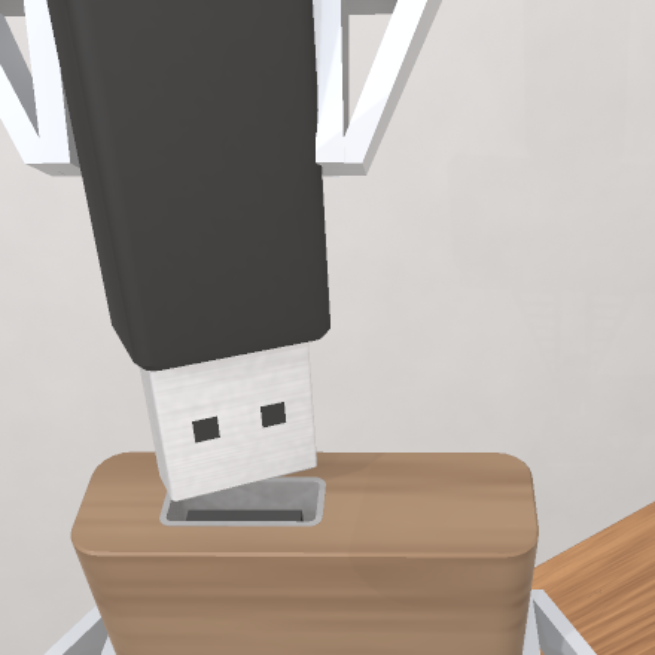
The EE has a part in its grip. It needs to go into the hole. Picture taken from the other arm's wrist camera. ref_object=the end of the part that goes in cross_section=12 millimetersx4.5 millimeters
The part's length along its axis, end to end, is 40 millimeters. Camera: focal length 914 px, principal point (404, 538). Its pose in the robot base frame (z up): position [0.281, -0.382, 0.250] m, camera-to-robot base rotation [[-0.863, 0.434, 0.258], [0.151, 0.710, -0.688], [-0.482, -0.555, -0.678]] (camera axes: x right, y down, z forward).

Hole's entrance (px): (244, 501)
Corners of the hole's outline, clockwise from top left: (176, 481), (320, 481), (315, 521), (165, 521)
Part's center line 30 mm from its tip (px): (186, 59)
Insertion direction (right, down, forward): [0.01, 0.69, 0.72]
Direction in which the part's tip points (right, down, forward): [0.01, 0.82, 0.58]
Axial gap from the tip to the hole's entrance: 3.2 mm
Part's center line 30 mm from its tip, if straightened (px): (167, 83)
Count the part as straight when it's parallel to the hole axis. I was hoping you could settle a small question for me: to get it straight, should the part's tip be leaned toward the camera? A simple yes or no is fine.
No
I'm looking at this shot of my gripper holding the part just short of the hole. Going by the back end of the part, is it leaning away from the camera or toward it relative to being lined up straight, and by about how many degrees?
Away from the camera, 10°
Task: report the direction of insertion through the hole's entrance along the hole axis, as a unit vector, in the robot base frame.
[0.48, 0.00, -0.88]
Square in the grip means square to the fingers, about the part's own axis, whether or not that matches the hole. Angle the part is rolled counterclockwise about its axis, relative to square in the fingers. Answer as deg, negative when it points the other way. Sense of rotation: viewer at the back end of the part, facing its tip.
+27
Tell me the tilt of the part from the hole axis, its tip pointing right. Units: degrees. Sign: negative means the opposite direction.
-3
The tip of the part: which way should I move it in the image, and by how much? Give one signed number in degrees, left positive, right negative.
-3°
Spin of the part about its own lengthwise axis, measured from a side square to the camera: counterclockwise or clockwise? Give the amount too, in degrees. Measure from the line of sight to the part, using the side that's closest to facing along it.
Counterclockwise, 14°
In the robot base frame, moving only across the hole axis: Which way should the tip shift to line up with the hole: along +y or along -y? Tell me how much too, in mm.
-y, 0.1 mm
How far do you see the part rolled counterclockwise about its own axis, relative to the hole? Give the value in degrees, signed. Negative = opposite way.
+27
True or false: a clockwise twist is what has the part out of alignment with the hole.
False
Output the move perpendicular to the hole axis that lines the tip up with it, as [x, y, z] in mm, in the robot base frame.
[0.0, -0.1, 0.0]
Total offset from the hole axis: 0.1 mm
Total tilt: 11°
